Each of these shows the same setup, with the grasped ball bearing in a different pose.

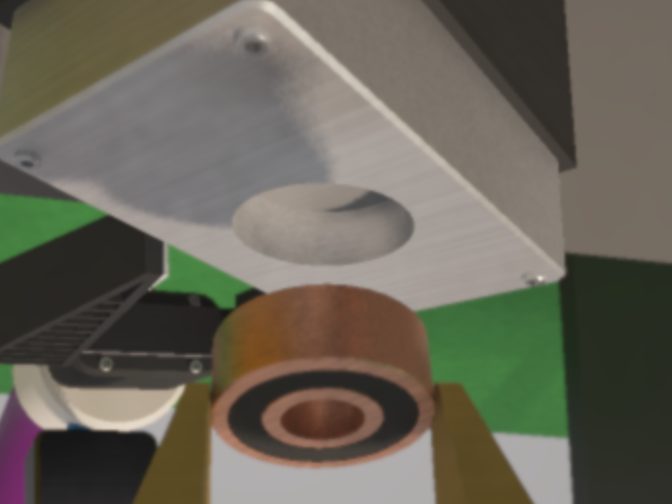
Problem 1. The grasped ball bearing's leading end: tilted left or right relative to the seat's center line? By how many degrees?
left, 4°

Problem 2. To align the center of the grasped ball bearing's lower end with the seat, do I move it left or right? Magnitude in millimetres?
0 mm

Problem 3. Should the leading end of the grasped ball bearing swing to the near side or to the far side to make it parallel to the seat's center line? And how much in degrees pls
near side, 16°

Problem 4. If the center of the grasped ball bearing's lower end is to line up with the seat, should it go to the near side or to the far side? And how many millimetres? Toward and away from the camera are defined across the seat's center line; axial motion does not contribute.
far side, 18 mm

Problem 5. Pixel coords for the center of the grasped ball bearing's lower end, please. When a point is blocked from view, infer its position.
(319, 350)

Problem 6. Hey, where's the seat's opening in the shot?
(322, 229)

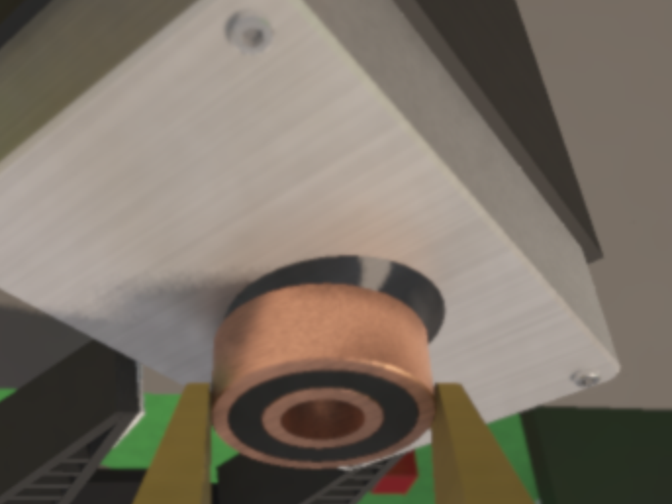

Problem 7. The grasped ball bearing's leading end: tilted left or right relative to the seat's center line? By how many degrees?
right, 2°

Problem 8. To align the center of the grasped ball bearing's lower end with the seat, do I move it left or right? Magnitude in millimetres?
right, 3 mm

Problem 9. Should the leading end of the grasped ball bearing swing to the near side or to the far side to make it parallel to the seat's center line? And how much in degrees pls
near side, 1°

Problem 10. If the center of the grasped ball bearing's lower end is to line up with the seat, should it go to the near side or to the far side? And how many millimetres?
near side, 3 mm

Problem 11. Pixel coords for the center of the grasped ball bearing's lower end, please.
(319, 350)

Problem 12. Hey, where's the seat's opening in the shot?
(333, 326)

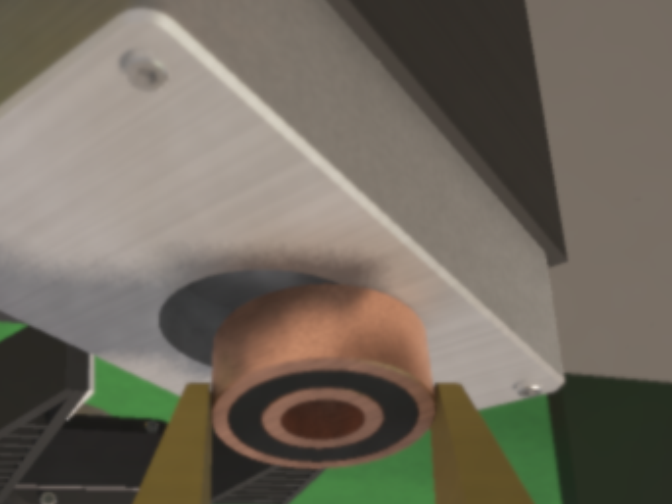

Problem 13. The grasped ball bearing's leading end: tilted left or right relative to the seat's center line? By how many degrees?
left, 2°

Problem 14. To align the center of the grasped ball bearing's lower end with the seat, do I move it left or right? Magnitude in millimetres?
left, 8 mm

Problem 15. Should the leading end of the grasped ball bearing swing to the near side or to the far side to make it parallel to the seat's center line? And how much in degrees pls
near side, 7°

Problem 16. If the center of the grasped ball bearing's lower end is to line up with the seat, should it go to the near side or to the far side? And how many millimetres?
near side, 3 mm

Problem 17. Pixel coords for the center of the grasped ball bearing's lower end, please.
(319, 350)

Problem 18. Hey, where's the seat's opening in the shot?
(268, 329)

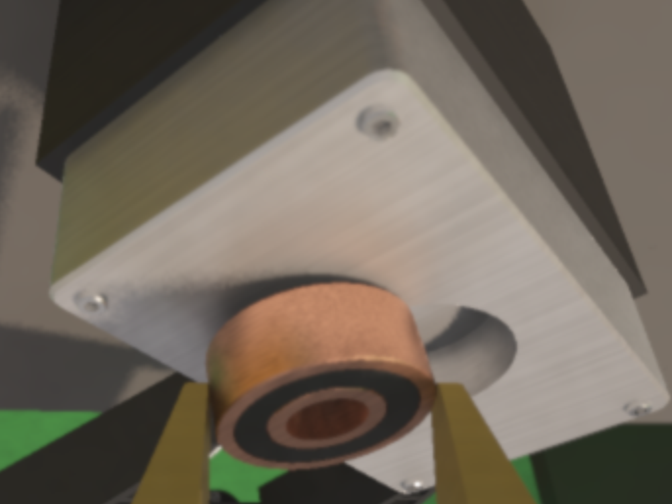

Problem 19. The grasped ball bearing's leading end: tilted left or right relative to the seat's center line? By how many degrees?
left, 6°

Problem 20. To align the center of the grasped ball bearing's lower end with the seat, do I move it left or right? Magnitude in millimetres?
right, 16 mm

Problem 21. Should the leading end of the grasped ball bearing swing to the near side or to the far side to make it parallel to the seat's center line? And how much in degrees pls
far side, 2°

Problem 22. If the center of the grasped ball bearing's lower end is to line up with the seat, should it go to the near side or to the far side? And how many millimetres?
far side, 12 mm

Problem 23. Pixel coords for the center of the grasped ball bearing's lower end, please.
(310, 350)

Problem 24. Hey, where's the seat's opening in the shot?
(412, 365)

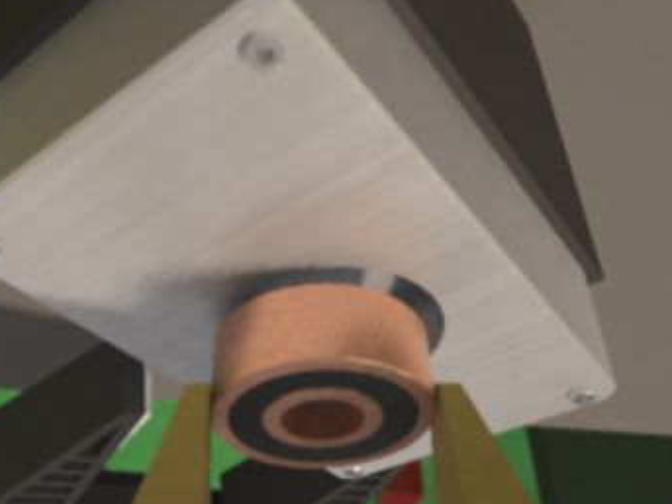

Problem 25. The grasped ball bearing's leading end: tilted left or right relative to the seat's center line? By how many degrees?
0°

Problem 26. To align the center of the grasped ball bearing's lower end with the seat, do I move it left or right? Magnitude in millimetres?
right, 3 mm

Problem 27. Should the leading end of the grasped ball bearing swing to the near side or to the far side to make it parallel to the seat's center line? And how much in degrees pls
0°

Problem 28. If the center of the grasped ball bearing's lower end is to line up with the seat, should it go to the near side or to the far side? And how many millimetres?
far side, 1 mm

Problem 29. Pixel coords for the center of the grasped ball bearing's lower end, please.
(319, 350)

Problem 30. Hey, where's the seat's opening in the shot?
(336, 335)

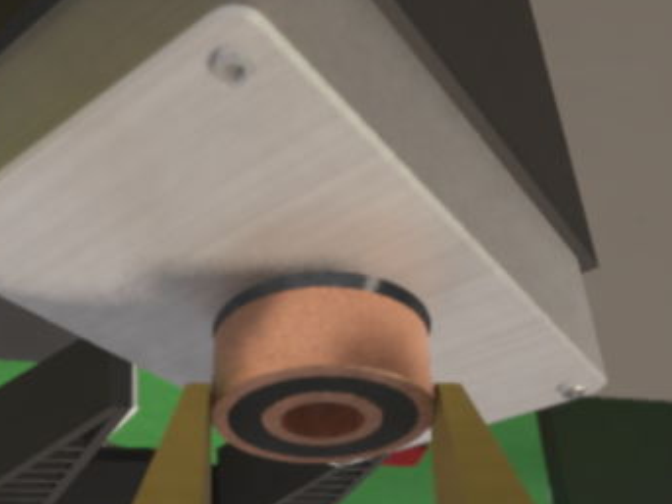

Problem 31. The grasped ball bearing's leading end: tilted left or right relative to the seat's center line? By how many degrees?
0°

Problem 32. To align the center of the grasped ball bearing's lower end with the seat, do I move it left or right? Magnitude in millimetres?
0 mm

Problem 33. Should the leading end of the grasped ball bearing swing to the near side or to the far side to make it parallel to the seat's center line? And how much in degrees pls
0°

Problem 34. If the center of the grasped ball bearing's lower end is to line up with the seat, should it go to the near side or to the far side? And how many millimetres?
0 mm

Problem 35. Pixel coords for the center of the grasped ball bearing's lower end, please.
(320, 348)

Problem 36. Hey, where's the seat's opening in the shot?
(320, 335)
